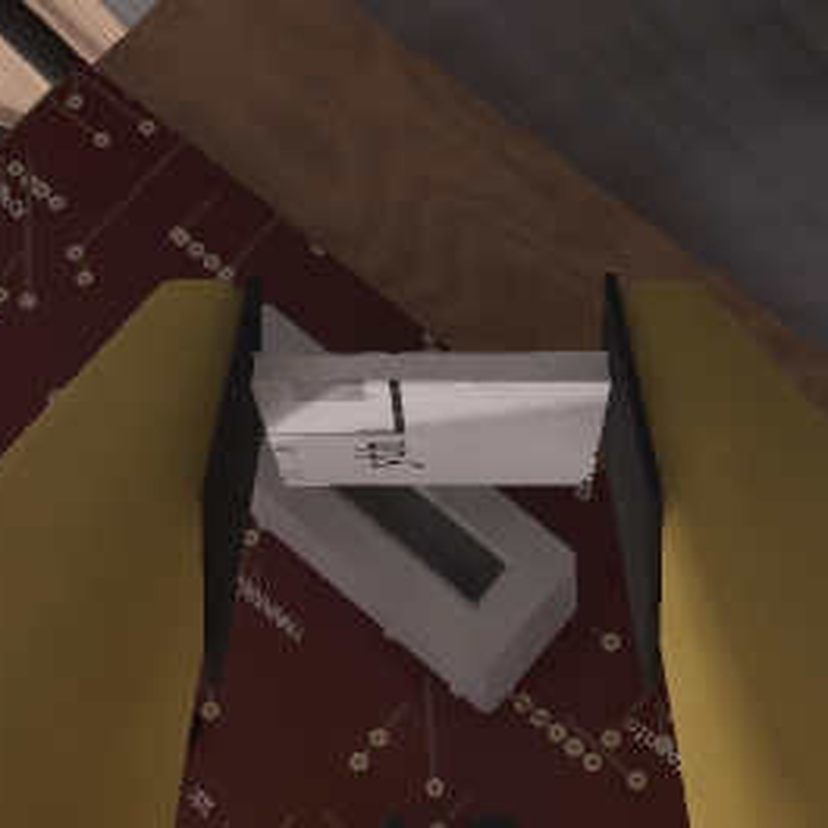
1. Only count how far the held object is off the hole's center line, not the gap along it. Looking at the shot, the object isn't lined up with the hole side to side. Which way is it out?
Right
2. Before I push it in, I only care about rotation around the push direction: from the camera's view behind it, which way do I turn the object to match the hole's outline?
Clockwise
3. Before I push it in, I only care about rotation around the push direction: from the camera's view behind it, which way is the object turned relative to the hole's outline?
Counterclockwise
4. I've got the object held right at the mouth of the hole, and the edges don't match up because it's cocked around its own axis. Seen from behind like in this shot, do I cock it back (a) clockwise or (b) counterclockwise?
a
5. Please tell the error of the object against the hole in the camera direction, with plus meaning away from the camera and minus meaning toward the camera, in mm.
-2 mm
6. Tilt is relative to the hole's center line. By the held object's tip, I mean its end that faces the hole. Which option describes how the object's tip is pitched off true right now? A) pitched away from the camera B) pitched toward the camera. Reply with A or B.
A
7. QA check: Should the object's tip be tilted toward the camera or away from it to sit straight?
The tip should be tilted 6° toward the camera.
